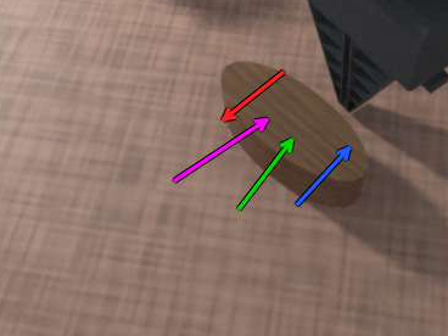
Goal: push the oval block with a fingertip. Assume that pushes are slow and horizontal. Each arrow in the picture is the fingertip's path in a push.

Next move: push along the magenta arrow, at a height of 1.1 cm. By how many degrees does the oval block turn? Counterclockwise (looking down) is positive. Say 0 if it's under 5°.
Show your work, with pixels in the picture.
The push goes from (175, 180) to (266, 120).
In the picture, it goes mostly right.
The center of mass is at (290, 133). Projected to the push's height, it's at (290, 139).
The push's line passes above the center of mass.
Pushing right, above the center of mass, turns it clockwise.
Answer: -21
